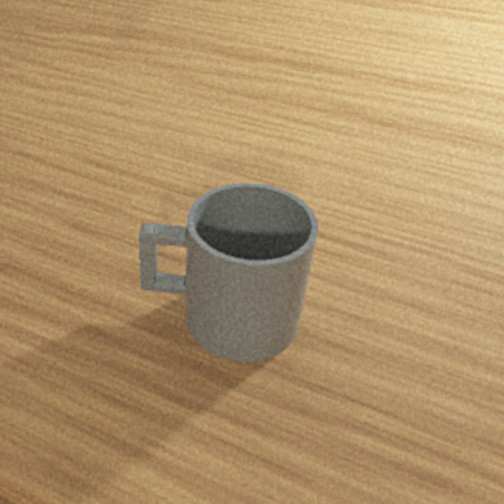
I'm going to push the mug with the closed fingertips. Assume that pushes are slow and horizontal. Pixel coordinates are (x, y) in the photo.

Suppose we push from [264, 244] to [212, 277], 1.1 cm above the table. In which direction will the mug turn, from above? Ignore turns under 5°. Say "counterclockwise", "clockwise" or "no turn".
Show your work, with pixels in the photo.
In the photo, it goes mostly left.
The center of mass is at [235, 277]. Projected to the push's height, it's at [232, 303].
The push's line passes above the center of mass.
Pushing left, above the center of mass, turns it counterclockwise.
Answer: counterclockwise
